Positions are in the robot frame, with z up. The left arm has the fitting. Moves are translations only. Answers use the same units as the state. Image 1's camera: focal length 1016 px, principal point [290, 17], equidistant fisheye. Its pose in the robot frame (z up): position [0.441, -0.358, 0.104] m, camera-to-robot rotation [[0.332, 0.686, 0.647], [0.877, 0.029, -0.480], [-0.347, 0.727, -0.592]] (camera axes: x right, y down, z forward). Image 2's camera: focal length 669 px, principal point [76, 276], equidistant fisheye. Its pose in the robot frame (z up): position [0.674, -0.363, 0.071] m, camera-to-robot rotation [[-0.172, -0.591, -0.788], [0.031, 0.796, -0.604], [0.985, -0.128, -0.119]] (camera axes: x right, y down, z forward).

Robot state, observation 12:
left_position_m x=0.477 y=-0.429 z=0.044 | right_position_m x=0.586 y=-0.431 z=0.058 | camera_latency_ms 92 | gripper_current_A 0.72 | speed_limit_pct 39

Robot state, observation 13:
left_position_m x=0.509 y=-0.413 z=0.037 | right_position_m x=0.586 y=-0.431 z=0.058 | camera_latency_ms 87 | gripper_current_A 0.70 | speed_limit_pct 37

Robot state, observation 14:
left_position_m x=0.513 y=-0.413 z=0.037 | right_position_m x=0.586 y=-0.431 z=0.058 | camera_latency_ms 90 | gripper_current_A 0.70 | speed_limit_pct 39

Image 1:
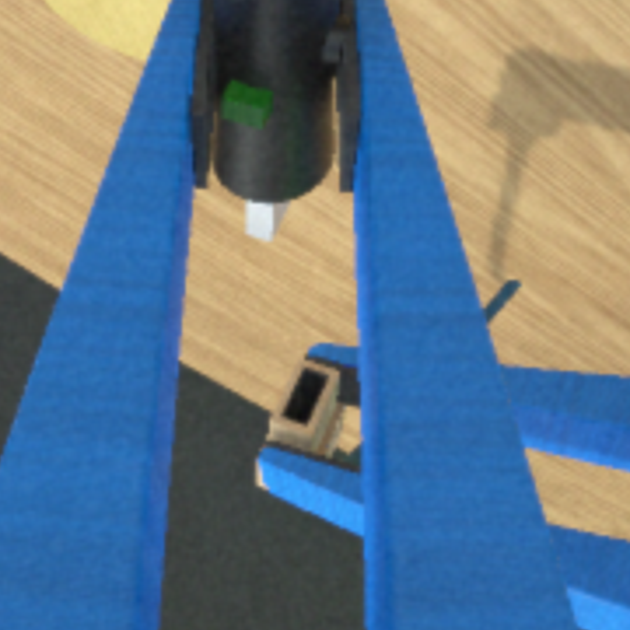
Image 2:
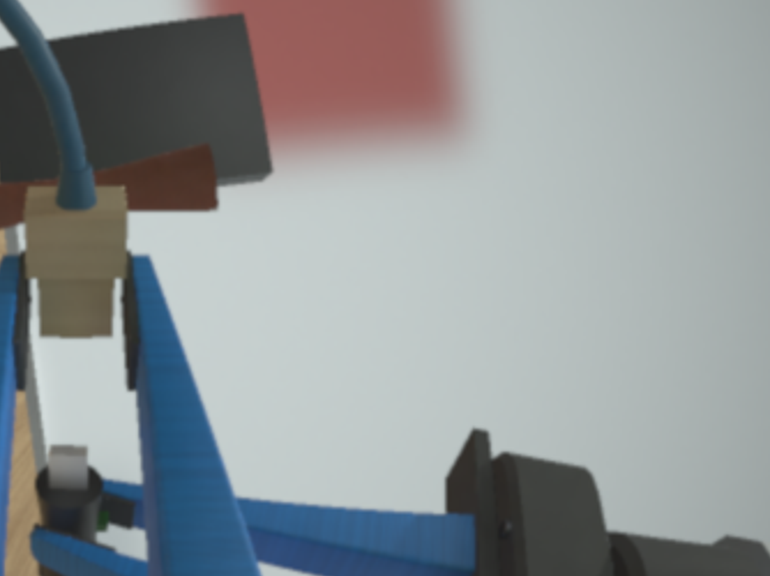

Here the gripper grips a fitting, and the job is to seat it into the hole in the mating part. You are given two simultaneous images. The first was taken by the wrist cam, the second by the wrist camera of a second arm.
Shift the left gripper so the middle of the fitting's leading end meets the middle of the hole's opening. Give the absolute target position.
x=0.553 y=-0.419 z=0.046

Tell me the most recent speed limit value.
39%

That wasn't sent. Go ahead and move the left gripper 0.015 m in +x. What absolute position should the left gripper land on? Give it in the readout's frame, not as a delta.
x=0.528 y=-0.413 z=0.037
